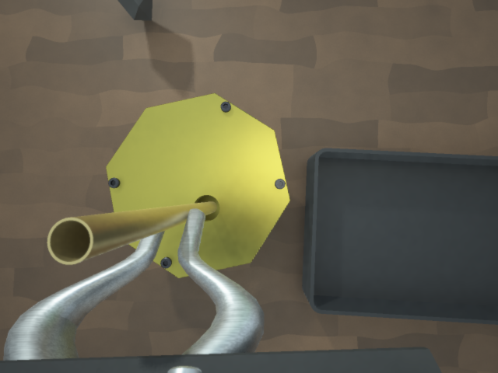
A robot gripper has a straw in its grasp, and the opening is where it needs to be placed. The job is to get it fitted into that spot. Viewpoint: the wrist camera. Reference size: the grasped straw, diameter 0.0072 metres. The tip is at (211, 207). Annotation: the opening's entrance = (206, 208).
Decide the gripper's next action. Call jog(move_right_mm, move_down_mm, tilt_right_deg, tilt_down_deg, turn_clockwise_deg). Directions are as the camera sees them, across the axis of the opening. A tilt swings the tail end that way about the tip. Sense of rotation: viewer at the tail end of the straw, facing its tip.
jog(-3.2, 0.6, 1, 0, 0)
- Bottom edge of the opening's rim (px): (206, 221)
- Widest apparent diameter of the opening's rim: 27 px
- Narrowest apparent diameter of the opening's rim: 26 px
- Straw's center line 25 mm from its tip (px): (201, 209)
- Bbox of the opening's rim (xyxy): [193, 194, 219, 221]
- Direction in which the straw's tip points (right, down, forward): [0.02, 0.06, 1.00]
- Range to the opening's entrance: 14.6 cm
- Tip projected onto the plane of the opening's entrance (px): (211, 207)
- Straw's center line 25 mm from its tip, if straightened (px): (202, 209)
